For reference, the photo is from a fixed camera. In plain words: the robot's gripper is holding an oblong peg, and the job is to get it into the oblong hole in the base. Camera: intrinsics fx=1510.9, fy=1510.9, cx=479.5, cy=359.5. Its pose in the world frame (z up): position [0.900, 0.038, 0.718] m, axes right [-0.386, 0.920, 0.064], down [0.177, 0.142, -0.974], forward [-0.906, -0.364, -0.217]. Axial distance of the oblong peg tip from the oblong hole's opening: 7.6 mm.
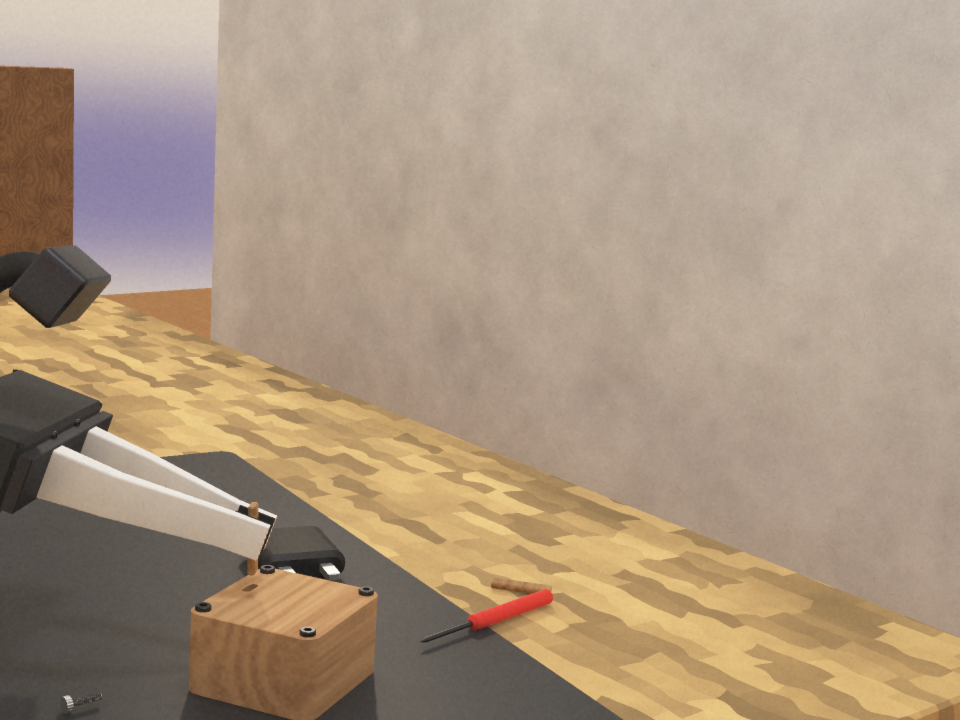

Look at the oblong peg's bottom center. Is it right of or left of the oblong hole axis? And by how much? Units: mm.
Right, 0.8 mm

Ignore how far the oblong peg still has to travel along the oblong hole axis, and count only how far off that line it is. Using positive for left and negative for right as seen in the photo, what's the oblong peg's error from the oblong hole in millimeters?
-0.8 mm

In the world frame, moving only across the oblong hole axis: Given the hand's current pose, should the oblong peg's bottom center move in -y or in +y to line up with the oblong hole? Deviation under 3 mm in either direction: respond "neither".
neither

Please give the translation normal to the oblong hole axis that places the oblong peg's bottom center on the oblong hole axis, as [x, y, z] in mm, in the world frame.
[-0.2, -1.1, 0.0]

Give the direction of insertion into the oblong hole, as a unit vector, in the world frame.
[0.00, 0.00, -1.00]

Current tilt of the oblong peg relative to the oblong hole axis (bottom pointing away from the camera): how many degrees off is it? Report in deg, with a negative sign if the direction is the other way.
-2

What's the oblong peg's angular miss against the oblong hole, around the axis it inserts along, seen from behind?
21 degrees counterclockwise

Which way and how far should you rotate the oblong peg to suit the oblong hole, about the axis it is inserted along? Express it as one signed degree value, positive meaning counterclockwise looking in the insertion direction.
-21°
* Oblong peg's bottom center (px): (252, 572)
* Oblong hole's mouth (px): (250, 587)
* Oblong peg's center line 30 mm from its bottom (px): (253, 506)
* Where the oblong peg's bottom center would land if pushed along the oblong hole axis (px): (252, 588)
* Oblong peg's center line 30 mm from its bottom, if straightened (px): (254, 507)
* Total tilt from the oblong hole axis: 2 degrees
